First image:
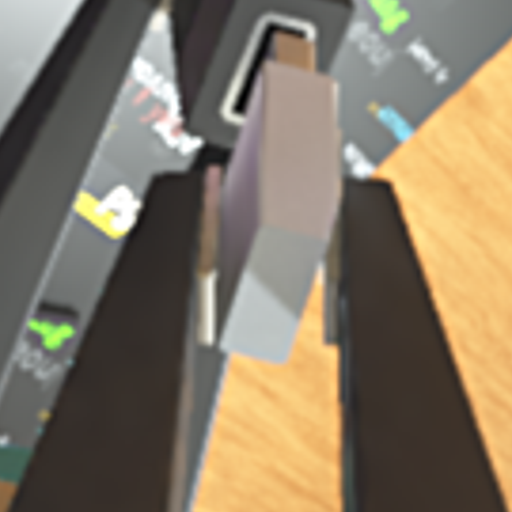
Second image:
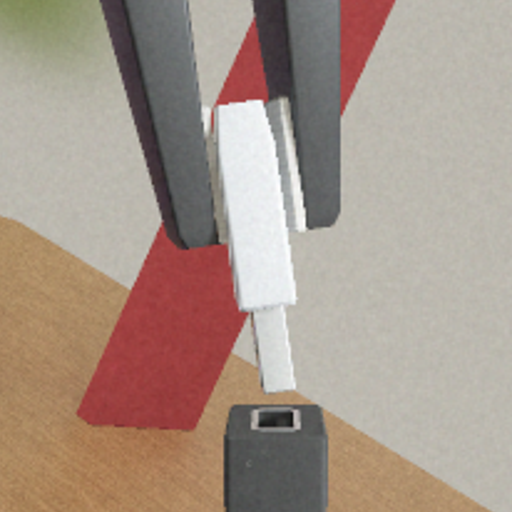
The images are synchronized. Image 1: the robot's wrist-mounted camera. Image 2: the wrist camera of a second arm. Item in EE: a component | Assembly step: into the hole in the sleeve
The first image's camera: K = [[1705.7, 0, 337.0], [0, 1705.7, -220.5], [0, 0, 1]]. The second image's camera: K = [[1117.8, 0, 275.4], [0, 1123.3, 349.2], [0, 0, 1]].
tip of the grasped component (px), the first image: (279, 82)
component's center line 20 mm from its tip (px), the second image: (256, 246)
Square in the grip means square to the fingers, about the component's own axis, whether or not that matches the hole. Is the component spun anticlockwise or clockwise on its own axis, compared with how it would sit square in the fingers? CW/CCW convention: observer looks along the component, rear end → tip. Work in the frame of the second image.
clockwise
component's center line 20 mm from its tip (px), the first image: (276, 178)
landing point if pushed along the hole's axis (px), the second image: (276, 417)
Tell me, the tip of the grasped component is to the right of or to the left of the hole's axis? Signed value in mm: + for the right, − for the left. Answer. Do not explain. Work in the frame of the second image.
0
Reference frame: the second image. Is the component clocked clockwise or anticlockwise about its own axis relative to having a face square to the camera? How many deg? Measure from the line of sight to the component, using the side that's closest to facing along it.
2° anticlockwise
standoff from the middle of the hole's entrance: 5 mm
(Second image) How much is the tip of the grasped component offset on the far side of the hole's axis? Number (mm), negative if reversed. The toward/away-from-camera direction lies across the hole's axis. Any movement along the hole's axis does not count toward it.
2
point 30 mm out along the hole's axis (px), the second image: (275, 207)
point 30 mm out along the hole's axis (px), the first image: (303, 231)
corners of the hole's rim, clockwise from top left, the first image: (266, 19), (308, 30), (270, 123), (228, 113)
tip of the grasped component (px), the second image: (276, 385)
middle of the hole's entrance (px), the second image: (275, 419)
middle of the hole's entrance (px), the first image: (268, 72)
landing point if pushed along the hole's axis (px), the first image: (274, 61)
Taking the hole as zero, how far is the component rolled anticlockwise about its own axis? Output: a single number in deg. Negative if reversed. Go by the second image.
4
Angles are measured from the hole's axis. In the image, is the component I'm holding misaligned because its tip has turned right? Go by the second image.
Yes
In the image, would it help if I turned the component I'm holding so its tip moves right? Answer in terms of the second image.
No
